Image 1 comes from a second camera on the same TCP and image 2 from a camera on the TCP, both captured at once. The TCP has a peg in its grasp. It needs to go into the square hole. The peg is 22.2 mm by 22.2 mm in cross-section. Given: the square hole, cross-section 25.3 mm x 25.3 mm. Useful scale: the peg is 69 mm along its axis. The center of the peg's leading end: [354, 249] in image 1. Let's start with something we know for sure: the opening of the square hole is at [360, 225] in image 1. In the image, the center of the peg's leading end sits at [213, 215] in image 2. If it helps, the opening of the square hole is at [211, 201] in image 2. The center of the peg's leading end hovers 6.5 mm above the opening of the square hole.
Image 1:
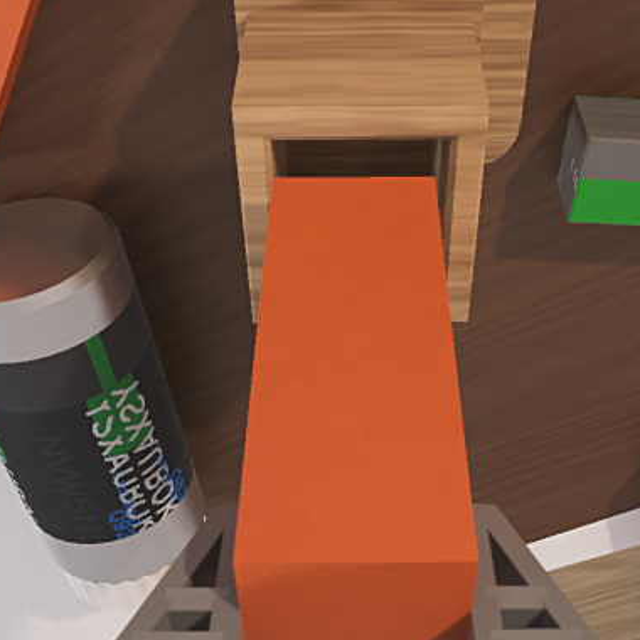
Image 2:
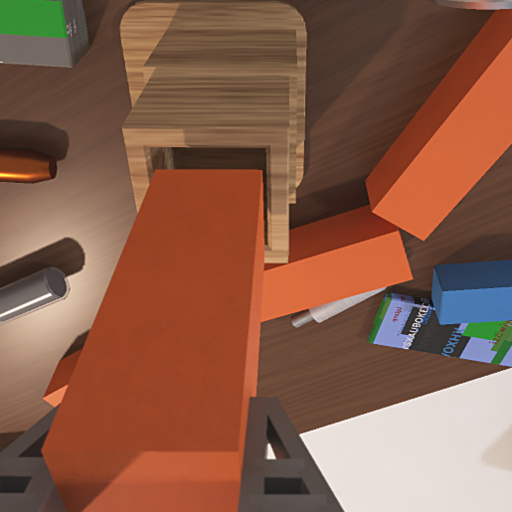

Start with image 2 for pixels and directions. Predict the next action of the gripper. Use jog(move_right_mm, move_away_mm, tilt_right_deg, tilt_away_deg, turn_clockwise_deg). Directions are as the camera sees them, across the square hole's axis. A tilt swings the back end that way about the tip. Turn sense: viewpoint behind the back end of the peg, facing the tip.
jog(-1.0, 0.3, 0, 0, 0)

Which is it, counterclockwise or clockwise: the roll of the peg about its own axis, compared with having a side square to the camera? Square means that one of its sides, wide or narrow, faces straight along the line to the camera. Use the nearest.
counterclockwise
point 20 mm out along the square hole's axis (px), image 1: [361, 303]
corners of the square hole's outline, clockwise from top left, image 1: [270, 143], [450, 142], [439, 297], [281, 298]
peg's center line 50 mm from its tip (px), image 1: [355, 495]
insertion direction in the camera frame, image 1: [-0.01, -0.76, 0.65]
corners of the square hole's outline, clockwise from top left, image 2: [148, 149], [265, 149], [268, 247], [163, 246]
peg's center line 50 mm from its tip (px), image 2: [177, 387]
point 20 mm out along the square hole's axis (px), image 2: [200, 250]
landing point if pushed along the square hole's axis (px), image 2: [216, 200]
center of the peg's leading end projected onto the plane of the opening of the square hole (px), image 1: [353, 226]

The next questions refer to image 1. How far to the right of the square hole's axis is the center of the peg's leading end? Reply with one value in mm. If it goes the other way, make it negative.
-1.0

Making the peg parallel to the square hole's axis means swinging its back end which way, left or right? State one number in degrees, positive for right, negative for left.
0
